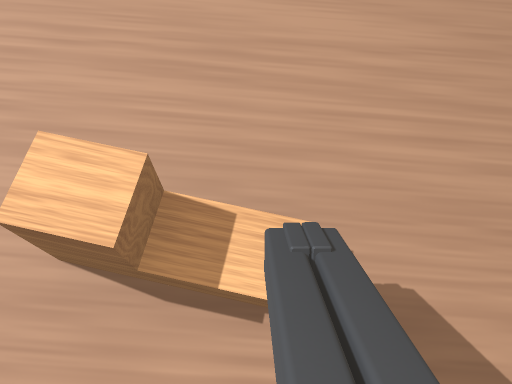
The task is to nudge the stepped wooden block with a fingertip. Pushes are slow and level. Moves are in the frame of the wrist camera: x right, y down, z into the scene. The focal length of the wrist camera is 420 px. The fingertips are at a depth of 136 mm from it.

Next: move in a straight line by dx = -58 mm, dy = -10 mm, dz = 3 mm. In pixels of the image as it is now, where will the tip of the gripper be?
(123, 217)

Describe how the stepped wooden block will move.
It slides along with almost no turn.
